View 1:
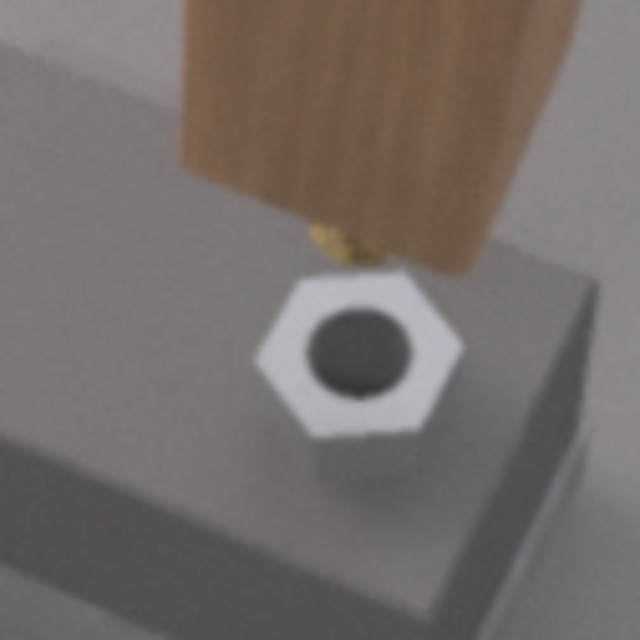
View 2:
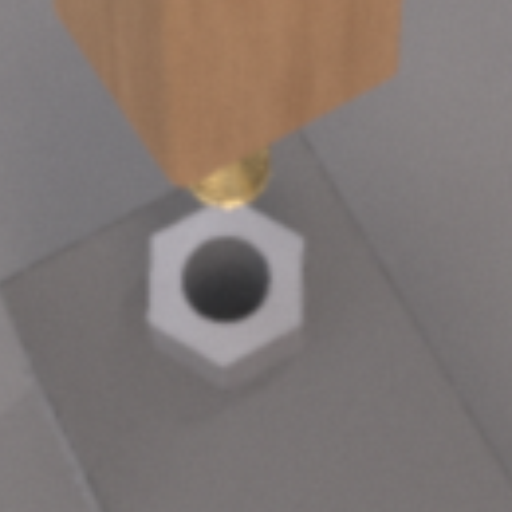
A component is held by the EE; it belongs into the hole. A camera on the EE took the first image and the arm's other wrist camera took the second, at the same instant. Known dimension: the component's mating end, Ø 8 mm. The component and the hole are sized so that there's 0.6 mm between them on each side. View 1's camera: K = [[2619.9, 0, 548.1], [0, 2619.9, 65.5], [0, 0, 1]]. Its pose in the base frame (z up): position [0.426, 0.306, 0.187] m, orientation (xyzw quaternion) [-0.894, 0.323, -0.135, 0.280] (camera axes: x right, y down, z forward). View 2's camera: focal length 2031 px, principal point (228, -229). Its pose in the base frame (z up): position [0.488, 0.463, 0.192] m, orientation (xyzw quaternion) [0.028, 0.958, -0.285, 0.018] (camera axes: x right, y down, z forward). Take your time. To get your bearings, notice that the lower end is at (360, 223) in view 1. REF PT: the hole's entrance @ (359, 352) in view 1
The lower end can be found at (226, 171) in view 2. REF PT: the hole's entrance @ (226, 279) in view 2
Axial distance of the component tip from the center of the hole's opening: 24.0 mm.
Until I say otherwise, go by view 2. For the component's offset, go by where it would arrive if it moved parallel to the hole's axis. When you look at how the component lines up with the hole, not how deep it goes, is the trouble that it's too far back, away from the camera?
Yes

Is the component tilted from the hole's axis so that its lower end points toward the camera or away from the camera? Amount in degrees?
toward, 8 degrees

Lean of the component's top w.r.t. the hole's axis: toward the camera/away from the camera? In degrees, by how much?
away, 8 degrees
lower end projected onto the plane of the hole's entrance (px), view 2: (238, 261)
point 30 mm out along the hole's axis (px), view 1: (360, 154)
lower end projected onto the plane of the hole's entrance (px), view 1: (359, 376)

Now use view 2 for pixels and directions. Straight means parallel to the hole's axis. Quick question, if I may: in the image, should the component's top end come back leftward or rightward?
It should come back 3° leftward.

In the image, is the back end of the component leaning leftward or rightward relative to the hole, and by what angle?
Rightward, 3°
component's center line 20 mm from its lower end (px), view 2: (224, 47)
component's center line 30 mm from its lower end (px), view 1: (387, 39)
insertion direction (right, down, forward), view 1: [-0.06, 0.59, 0.81]
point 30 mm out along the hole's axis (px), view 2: (208, 166)

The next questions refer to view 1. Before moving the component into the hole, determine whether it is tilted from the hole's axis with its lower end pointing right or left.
left

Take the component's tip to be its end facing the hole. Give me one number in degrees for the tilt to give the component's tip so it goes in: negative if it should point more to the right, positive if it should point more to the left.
-3°
